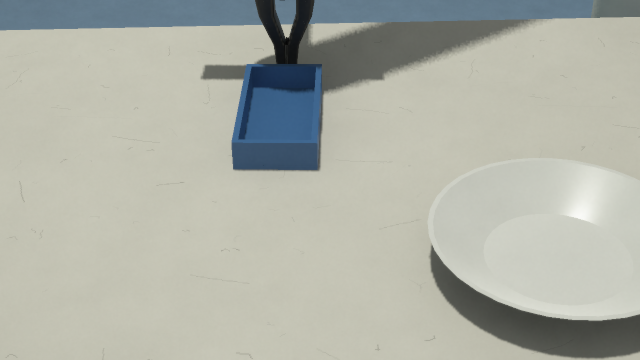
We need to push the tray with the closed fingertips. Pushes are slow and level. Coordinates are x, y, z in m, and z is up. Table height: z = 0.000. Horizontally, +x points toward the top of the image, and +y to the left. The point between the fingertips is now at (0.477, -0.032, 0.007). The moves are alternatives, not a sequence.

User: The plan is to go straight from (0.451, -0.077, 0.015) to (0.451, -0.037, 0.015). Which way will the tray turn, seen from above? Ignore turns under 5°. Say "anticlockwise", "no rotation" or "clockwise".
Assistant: anticlockwise

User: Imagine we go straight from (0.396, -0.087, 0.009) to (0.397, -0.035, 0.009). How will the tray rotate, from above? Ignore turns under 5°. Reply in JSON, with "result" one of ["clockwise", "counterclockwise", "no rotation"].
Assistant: {"result": "no rotation"}

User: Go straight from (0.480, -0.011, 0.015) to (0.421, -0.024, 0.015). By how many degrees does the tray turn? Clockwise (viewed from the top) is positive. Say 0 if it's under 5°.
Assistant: 0
